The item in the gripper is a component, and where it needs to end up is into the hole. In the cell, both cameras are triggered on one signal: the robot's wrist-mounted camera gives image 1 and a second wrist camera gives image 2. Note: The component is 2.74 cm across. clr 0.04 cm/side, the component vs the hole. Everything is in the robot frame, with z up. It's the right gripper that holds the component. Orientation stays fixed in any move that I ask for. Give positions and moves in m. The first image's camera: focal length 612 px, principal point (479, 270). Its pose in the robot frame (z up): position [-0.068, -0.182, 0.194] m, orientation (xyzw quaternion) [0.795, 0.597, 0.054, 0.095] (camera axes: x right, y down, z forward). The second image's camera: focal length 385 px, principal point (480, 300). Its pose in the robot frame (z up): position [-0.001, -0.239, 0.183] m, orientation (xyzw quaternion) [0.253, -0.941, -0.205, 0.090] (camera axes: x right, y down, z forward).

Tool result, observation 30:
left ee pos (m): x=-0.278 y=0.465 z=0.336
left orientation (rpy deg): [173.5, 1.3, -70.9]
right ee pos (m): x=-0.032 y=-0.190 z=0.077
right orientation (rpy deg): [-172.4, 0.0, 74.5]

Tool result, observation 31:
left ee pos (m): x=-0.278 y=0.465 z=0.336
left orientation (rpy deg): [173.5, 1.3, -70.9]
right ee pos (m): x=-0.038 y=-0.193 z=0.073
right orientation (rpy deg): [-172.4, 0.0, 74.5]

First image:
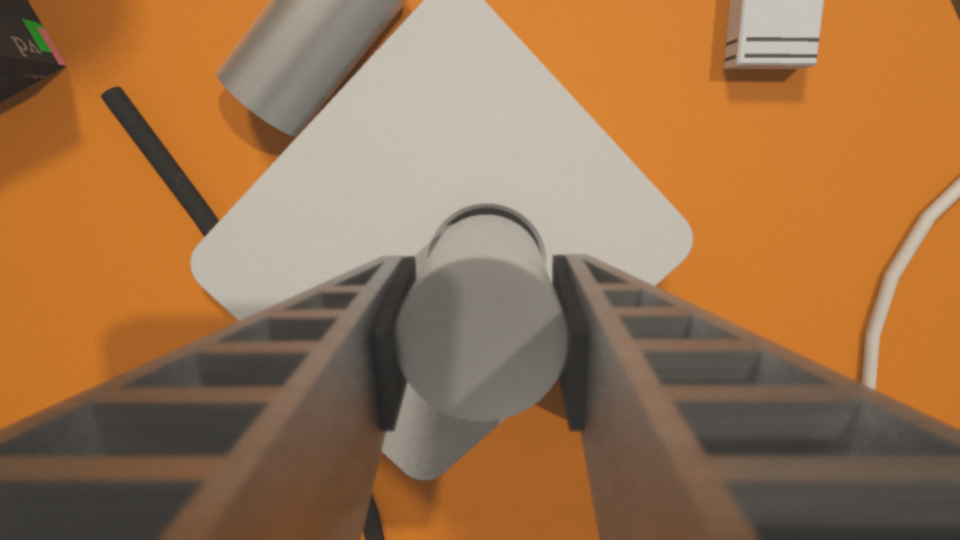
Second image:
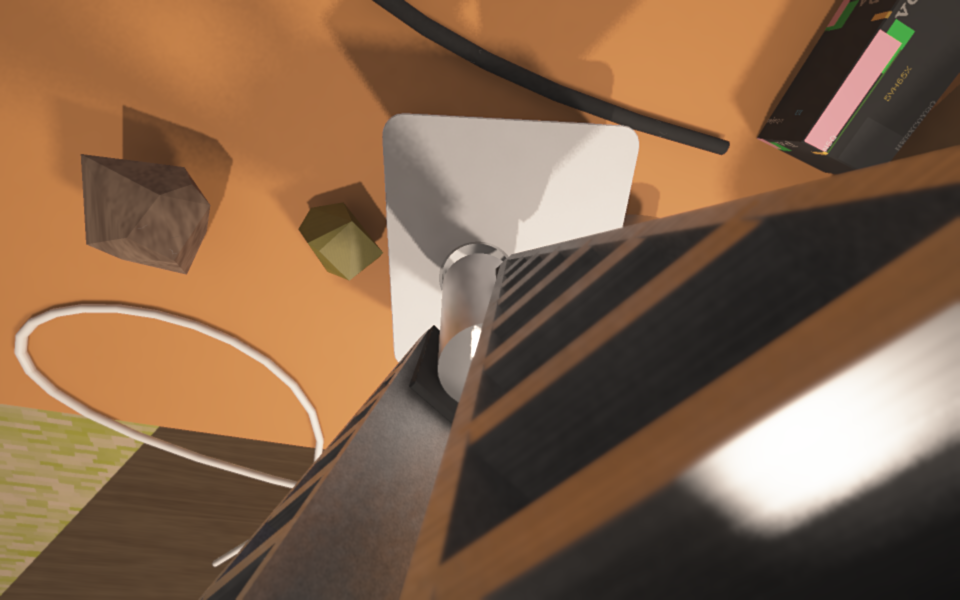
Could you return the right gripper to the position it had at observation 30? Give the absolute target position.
x=-0.032 y=-0.190 z=0.077
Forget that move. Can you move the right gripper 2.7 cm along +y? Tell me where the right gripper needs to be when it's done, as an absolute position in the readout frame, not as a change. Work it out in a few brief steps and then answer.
Now at x=-0.038 y=-0.193 z=0.073
Move by x=0.000 y=0.027 z=0.000
x: -0.038 + 0.000 = -0.038
y: -0.193 + 0.027 = -0.166
z: 0.073 + 0.000 = 0.073
Answer: x=-0.038 y=-0.166 z=0.073
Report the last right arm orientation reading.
[-172.4, 0.0, 74.5]
